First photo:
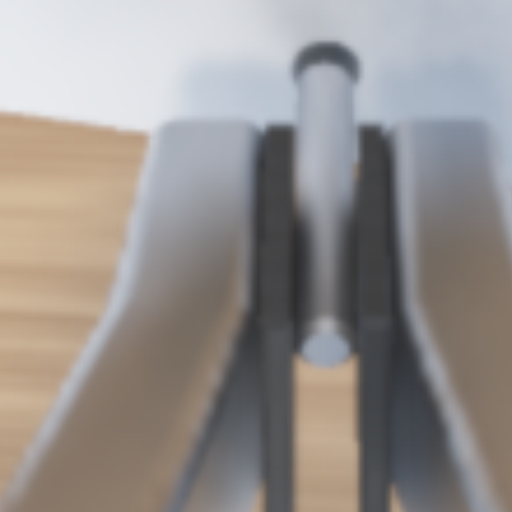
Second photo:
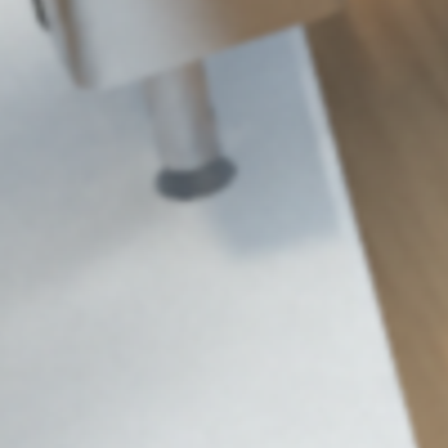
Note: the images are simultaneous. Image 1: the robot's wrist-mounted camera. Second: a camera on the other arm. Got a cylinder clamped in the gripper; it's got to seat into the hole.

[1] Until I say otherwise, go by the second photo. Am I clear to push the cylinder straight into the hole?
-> Yes. It's lined up and straight, so guide it straight in.
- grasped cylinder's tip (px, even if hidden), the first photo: (324, 81)
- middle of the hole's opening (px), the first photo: (326, 69)
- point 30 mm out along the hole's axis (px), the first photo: (327, 365)
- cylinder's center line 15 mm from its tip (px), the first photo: (325, 219)
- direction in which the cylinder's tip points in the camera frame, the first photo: [0.00, -0.46, 0.89]
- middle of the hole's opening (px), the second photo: (195, 177)
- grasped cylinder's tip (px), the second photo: (192, 160)
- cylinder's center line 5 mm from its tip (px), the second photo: (176, 92)
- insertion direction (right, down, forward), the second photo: [0.12, 0.80, 0.59]
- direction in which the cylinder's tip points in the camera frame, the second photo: [0.11, 0.80, 0.59]
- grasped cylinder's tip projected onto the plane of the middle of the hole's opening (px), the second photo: (196, 177)
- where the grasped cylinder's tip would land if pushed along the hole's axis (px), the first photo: (324, 70)
